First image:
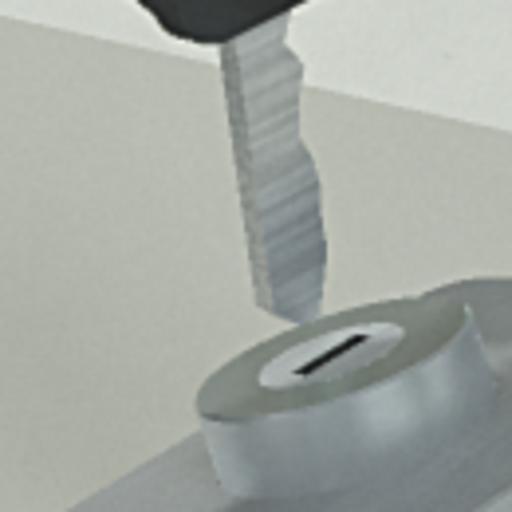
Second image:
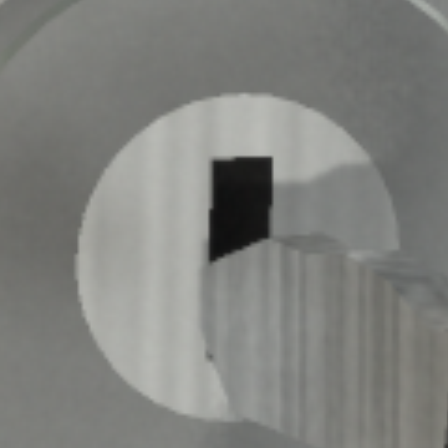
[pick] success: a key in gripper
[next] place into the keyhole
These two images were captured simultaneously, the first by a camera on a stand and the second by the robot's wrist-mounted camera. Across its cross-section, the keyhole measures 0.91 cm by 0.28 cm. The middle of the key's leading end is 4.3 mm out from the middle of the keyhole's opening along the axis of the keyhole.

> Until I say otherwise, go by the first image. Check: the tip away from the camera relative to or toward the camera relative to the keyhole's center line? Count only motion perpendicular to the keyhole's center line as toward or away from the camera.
Away
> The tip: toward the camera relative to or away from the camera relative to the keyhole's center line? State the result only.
Away
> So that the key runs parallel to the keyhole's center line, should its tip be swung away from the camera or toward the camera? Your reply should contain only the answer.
Toward
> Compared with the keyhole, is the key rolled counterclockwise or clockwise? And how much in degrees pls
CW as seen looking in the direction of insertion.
1 degree counterclockwise
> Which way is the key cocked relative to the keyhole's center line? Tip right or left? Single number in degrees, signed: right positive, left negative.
-10
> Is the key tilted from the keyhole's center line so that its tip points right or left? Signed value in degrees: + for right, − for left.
-10
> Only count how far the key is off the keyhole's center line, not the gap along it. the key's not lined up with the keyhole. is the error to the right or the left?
to the left
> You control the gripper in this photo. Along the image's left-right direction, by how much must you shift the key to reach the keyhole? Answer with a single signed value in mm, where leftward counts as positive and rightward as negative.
-1.6 mm
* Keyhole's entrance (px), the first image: [331, 355]
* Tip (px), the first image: [301, 318]
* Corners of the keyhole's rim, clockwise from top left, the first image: [288, 375], [353, 335], [372, 335], [307, 375]
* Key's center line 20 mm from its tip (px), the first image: [274, 130]
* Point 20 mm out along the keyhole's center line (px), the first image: [265, 165]
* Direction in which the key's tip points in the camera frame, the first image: [0.13, 0.92, 0.37]
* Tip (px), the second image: [226, 295]
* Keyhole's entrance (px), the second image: [239, 258]
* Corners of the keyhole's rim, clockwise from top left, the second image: [210, 157], [272, 156], [267, 357], [206, 359]
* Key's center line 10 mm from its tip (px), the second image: [340, 335]
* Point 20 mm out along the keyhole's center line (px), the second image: [358, 355]
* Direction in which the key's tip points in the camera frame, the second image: [-0.46, -0.06, 0.89]
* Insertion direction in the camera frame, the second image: [-0.22, -0.08, 0.97]
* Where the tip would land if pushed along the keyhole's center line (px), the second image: [204, 276]
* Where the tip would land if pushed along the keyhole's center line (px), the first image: [314, 358]
